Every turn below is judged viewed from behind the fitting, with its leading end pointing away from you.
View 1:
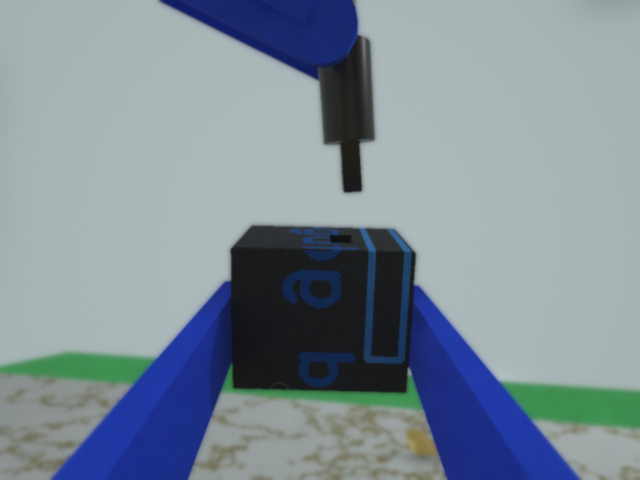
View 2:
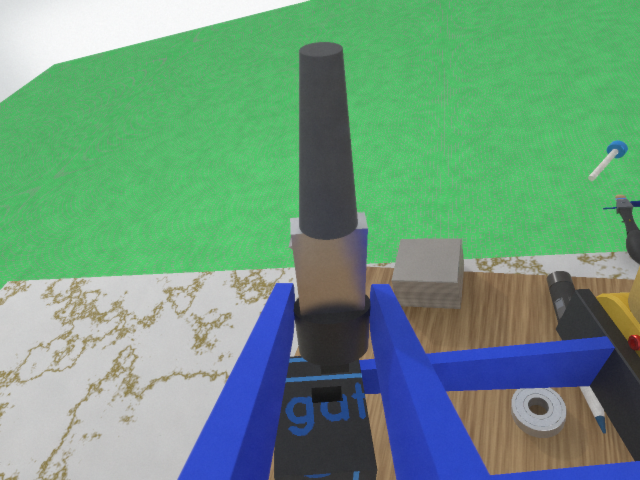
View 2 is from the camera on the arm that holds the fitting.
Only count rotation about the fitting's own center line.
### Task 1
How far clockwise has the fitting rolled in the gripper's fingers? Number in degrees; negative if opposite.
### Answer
-5
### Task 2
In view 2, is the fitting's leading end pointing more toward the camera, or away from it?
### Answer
Away
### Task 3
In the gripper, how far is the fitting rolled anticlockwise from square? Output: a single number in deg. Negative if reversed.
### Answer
5
